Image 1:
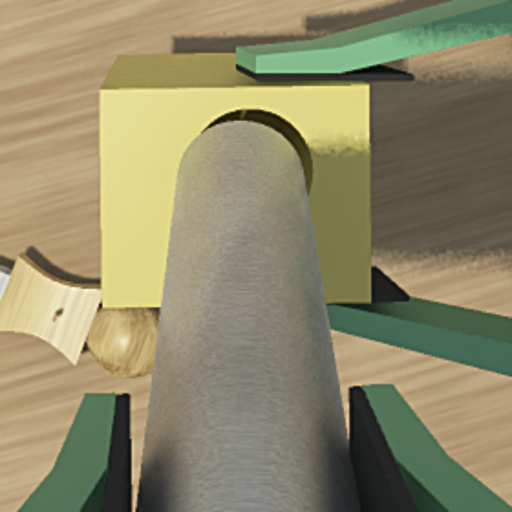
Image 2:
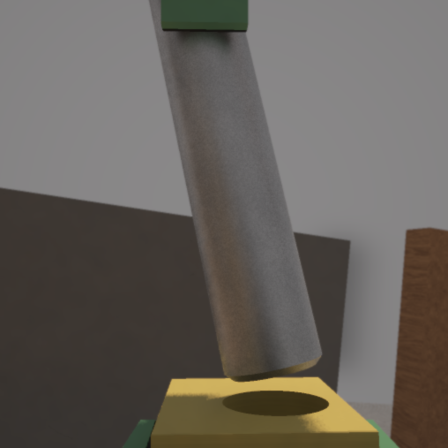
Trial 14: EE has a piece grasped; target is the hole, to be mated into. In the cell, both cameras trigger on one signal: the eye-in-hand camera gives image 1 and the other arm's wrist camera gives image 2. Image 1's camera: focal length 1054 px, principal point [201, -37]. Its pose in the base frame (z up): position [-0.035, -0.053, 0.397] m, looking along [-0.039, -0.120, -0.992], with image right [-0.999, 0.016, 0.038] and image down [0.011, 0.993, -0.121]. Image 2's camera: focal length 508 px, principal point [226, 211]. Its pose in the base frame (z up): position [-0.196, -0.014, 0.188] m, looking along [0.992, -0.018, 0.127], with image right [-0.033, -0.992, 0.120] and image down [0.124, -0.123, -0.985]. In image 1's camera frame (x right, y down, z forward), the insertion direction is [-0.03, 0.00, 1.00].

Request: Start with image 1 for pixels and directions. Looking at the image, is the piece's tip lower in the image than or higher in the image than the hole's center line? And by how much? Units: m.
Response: higher, 0.0003 m

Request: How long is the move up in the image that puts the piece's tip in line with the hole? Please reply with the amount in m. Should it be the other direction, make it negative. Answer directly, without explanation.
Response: -0.0003

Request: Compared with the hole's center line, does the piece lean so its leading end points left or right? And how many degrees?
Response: right, 3°

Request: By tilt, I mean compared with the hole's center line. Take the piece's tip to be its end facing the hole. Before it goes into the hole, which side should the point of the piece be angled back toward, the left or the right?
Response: It should be angled back toward the left.

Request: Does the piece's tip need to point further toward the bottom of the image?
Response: Yes

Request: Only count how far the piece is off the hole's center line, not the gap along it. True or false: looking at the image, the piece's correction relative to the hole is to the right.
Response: True
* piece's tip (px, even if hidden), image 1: [240, 177]
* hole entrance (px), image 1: [250, 171]
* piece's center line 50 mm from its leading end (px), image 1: [242, 294]
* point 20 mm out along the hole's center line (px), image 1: [257, 191]
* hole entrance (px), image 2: [275, 401]
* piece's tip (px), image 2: [274, 370]
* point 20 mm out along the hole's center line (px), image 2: [273, 325]
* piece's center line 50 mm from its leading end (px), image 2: [236, 197]
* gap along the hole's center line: 0.0076 m
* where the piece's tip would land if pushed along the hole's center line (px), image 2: [275, 399]
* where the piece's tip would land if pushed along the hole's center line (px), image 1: [237, 170]
